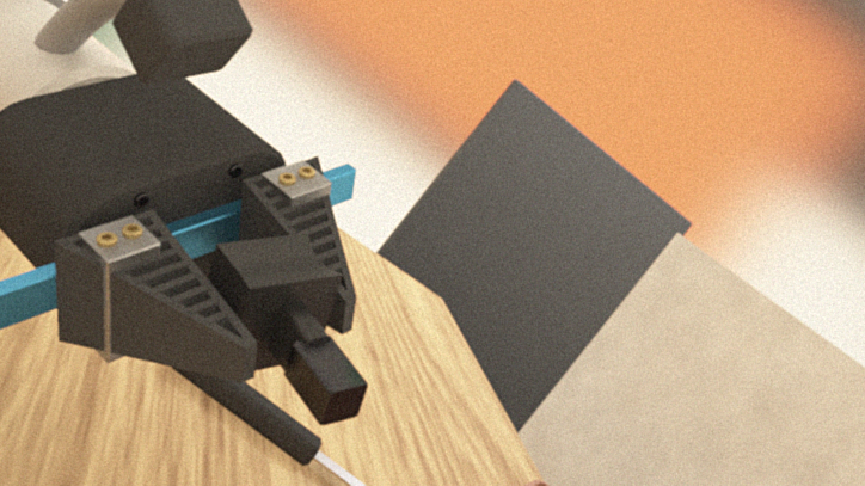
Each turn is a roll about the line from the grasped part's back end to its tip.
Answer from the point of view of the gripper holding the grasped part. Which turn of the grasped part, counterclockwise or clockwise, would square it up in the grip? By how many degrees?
Clockwise, 9.2 degrees
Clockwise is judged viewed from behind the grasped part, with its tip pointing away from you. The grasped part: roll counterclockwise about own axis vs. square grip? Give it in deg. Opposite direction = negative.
9.2
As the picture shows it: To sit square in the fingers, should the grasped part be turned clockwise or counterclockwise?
Counterclockwise
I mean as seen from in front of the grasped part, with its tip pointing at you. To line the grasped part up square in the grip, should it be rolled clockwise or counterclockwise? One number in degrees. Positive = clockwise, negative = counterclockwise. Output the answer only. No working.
-9.2
